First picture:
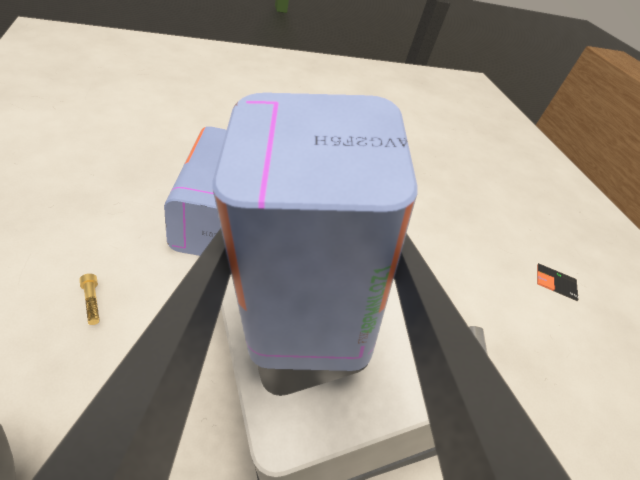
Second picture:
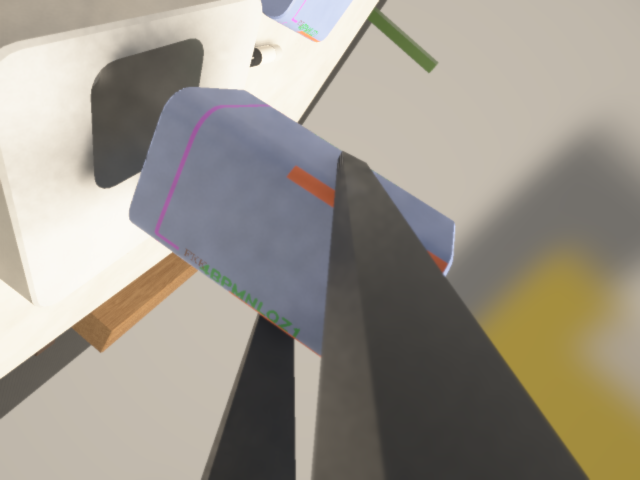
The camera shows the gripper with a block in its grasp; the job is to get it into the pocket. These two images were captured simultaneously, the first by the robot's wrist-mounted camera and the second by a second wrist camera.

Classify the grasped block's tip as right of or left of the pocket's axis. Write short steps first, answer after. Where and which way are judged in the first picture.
Tip at [311, 314], pocket at [305, 332]
Gap along the axis ≈ 20.8 mm
Pushed straight in, it lands at [310, 338]
Its miss has a component of 5.1 px right
Scale that way ≈ 2.21 px/mm
Offset = 5.1 / 2.21 = 2.3 mm
Final answer: Right
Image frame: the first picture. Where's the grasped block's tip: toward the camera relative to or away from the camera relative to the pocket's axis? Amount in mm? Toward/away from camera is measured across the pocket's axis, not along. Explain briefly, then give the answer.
The first picture: tip at [311, 314], pocket at [305, 332]
The second picture: tip at [191, 152], pocket at [151, 115]
Let g be the gap along the axis, d the offset away from the first picture's camera, and s the offset to the right in the first picture
s ≈ 2.3 mm
In the first picture it looks 7.5 mm out along the axis: 0.47 g + 0.88 d - 0.01 s = 7.5
In the second picture it looks 16.7 mm out along the axis: 0.84 g + 0.5 d + 0.22 s = 16.7
Solving: g = 20.8 mm, d = -2.6 mm
Final answer: Toward, 2.6 mm
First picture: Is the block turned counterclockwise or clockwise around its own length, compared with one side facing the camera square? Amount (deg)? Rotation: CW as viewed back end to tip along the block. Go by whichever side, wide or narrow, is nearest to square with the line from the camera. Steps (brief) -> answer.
Across its tip, its midline runs from [255, 312] to [367, 315]
Square to the camera, that would run from [255, 312] to [367, 315]
So it's rolled about 0°
Final answer: 0°
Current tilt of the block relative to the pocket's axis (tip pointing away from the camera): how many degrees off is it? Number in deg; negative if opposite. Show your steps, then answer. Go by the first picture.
If it were straight, the block would be seen about 31° from end-on
It's seen about 31° from end-on
Its back end leans 31 - 31 = 0°
Final answer: 0
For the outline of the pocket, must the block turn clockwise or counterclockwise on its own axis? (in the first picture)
Counterclockwise
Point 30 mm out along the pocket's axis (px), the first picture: [306, 296]
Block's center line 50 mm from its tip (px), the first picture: [313, 234]
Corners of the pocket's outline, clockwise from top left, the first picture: [241, 302], [337, 277], [376, 366], [265, 401]
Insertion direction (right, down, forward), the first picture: [-0.02, 0.67, 0.74]
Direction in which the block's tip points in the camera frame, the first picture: [-0.02, 0.67, 0.74]
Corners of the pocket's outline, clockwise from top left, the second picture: [89, 67], [207, 33], [190, 144], [95, 197]
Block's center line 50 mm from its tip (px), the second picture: [313, 234]
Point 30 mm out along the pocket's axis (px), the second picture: [220, 160]
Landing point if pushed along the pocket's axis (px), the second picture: [144, 121]
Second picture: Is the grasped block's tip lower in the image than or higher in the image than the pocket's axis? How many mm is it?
Lower, 3.2 mm
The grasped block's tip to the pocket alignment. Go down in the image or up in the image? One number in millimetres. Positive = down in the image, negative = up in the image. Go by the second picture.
-3.2
